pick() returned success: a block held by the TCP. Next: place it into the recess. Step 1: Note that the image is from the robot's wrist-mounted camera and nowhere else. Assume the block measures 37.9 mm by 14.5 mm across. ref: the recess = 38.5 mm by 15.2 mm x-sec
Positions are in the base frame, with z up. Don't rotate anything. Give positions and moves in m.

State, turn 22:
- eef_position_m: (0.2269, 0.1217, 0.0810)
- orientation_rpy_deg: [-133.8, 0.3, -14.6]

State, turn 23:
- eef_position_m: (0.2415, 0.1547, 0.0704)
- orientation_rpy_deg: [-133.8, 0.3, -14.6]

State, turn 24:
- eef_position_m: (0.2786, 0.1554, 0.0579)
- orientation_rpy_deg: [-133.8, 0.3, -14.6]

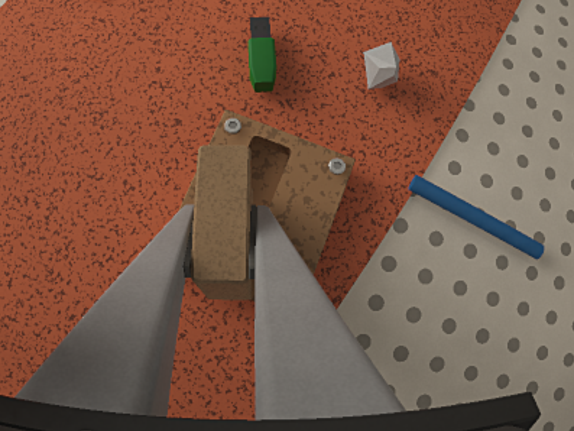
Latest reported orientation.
[-133.8, 0.3, -14.6]
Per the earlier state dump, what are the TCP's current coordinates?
(0.2786, 0.1554, 0.0579)
